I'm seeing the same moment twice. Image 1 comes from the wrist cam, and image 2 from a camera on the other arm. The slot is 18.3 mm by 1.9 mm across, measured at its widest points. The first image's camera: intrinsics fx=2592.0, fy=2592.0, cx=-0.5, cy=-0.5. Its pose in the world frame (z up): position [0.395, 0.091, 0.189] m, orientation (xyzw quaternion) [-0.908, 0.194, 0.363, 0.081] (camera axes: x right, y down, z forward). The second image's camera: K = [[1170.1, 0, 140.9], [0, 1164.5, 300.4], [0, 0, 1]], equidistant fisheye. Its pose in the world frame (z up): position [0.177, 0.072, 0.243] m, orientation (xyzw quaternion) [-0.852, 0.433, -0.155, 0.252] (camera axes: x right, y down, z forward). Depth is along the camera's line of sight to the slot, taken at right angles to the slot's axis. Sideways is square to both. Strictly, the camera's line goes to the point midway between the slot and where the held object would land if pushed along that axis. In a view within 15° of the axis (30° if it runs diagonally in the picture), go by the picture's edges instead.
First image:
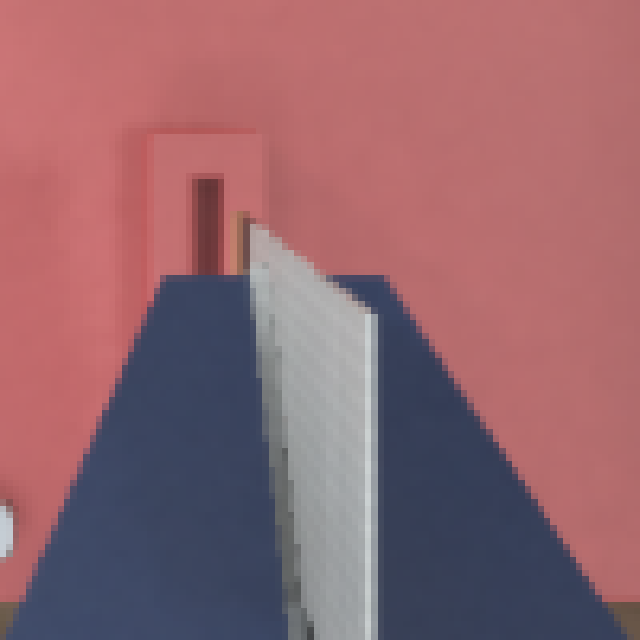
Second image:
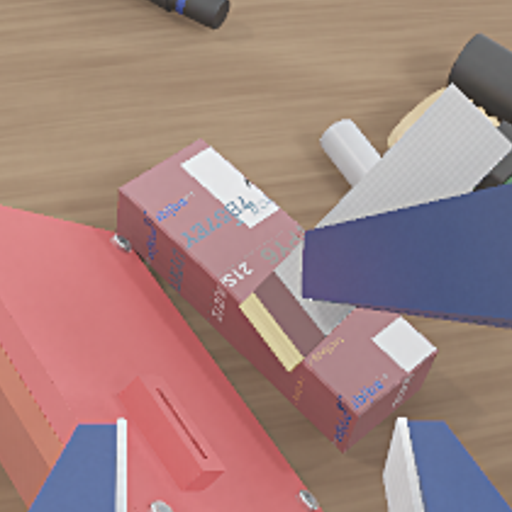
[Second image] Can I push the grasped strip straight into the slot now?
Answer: Yes. It's lined up and straight, so guide it straight in.
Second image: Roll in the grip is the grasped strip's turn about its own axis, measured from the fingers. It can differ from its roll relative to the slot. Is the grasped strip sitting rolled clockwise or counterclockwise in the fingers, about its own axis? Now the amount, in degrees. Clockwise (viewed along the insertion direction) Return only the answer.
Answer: 0°
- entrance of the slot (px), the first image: (207, 302)
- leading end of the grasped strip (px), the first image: (238, 343)
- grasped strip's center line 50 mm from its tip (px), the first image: (340, 481)
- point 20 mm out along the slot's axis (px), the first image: (231, 335)
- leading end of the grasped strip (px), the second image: (264, 338)
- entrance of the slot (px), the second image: (181, 421)
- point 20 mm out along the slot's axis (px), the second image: (248, 354)
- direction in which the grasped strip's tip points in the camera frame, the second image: [-0.63, 0.68, 0.38]
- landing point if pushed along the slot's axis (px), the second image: (181, 421)
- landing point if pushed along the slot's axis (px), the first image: (207, 302)
